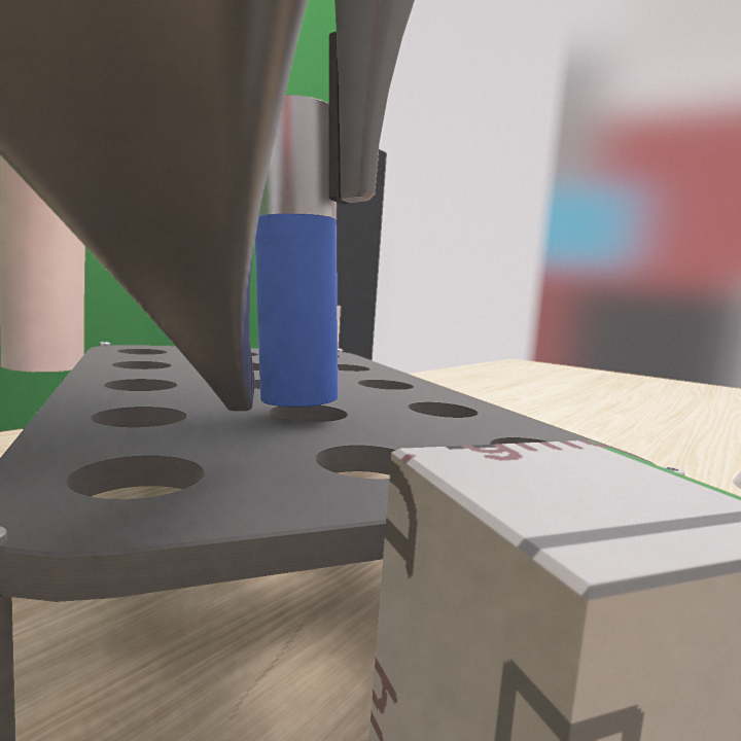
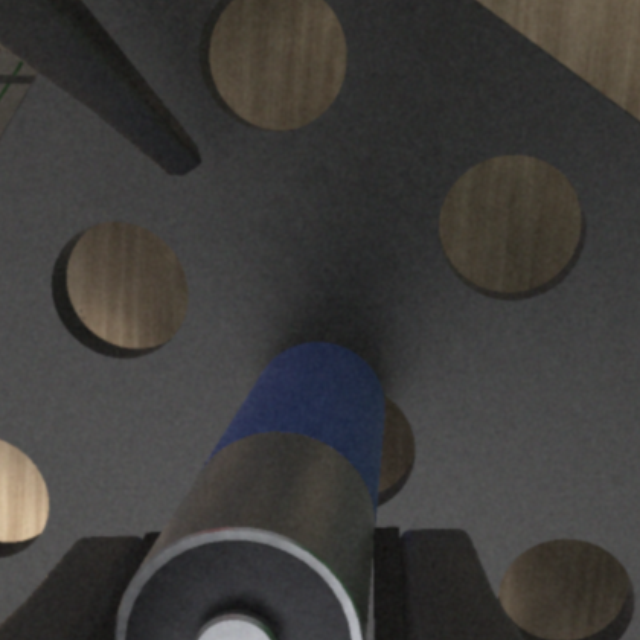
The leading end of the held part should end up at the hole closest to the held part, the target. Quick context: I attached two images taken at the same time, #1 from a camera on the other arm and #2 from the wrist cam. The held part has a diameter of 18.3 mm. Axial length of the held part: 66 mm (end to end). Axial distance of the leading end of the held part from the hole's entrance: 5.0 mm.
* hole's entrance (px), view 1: [309, 412]
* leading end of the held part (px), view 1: [299, 399]
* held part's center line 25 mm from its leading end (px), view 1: [297, 293]
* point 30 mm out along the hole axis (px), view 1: [315, 294]
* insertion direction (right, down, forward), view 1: [-0.07, 0.99, 0.14]
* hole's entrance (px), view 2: [346, 449]
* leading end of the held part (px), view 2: [319, 406]
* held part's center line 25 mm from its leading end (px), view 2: [299, 466]
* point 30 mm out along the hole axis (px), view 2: [317, 543]
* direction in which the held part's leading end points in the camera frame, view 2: [0.03, -0.17, 0.99]
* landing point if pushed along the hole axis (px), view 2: [323, 395]
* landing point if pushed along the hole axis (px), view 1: [298, 419]
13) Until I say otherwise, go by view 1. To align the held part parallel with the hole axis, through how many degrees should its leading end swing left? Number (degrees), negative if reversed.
4
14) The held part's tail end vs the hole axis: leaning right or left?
left
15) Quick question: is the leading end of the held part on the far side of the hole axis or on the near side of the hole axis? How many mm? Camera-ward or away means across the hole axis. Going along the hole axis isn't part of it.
near side, 8.3 mm
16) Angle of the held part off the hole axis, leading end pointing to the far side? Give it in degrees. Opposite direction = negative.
1
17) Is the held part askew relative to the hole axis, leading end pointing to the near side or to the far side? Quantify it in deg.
far side, 1 deg
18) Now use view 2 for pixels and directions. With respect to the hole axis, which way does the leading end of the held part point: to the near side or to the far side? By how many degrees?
far side, 4 deg
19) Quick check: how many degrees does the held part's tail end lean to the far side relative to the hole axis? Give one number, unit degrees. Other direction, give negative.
-4
